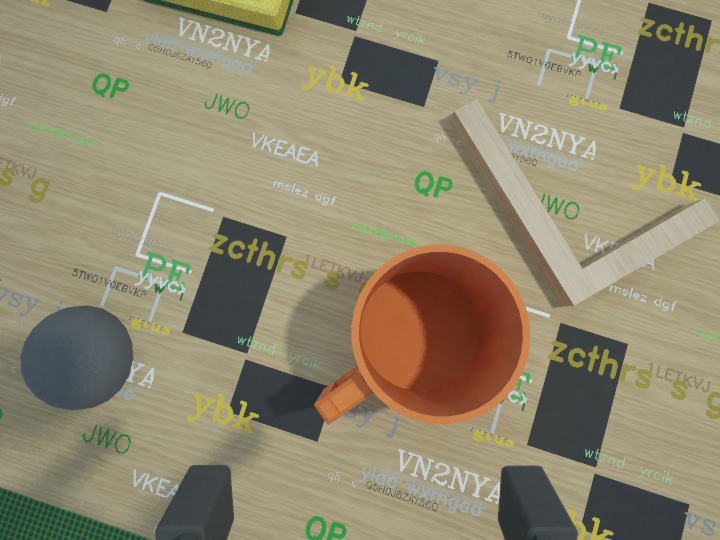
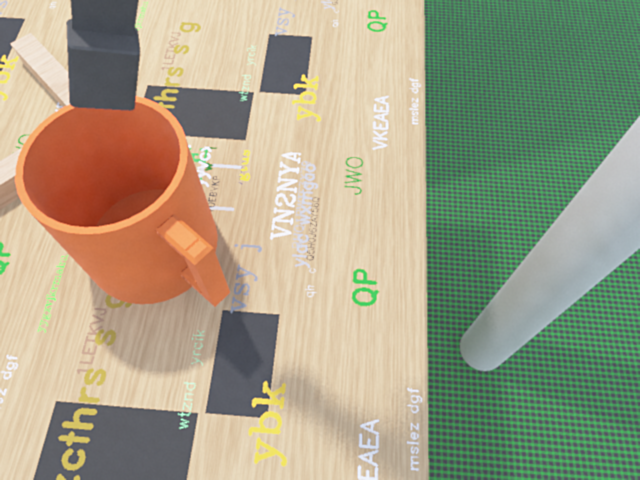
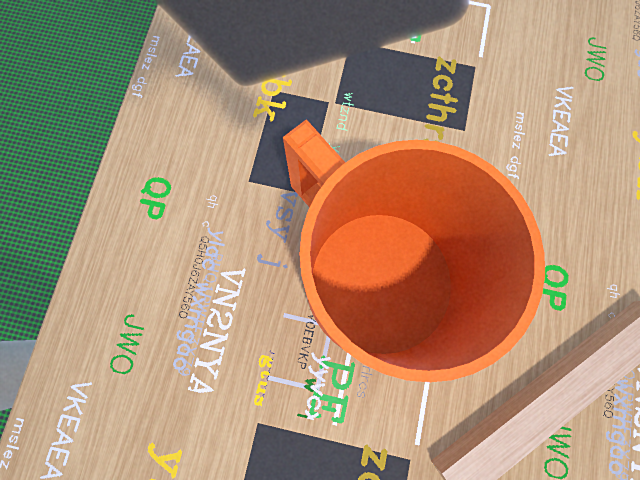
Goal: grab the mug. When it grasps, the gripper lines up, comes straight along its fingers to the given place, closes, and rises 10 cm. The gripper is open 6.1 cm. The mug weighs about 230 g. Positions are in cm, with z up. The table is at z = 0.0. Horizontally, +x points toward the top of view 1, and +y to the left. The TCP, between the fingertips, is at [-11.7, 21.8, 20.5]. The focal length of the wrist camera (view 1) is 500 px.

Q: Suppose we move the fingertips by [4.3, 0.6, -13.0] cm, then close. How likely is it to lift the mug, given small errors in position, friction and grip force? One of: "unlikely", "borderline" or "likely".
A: likely

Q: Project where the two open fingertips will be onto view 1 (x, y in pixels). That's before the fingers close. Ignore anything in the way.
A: [291, 316] and [414, 316]

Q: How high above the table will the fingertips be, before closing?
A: 7.5 cm
